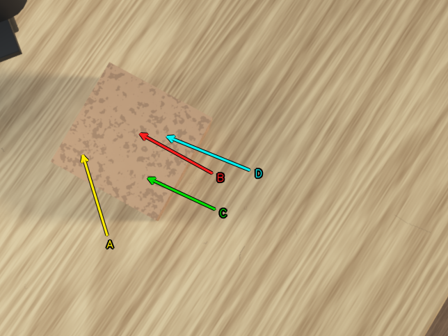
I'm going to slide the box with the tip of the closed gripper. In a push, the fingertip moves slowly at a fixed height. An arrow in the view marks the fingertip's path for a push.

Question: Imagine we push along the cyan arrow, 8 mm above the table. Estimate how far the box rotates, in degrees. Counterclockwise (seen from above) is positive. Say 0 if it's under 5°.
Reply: 23
